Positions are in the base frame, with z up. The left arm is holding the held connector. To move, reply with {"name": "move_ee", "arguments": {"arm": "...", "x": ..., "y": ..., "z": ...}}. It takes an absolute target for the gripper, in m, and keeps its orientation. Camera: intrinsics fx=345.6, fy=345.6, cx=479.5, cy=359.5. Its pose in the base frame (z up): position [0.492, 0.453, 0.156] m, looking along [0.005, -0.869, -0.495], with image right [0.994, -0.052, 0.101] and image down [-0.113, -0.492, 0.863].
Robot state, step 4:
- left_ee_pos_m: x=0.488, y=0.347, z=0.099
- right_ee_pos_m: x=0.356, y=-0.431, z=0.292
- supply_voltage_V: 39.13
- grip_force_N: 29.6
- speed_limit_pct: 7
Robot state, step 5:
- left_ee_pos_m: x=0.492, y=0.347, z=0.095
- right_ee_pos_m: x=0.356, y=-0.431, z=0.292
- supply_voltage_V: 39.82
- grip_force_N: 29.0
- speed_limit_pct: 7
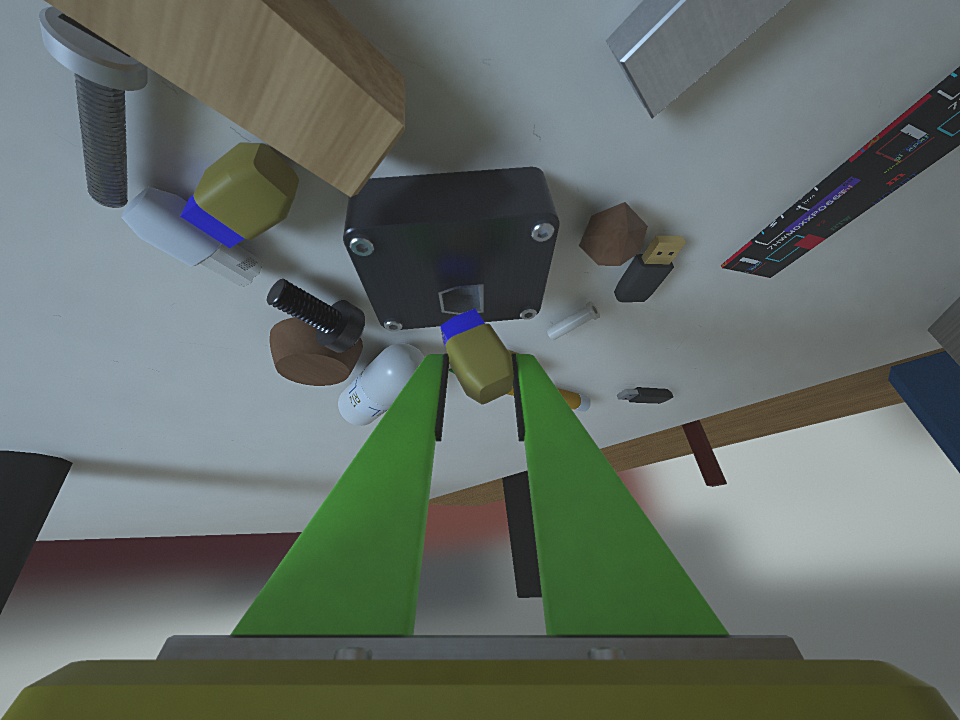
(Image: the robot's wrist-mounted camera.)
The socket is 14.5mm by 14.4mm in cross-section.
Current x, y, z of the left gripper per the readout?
x=0.492, y=0.347, z=0.095
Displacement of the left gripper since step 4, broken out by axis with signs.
x=0.004, y=0.000, z=-0.004
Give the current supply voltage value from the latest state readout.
39.82 V
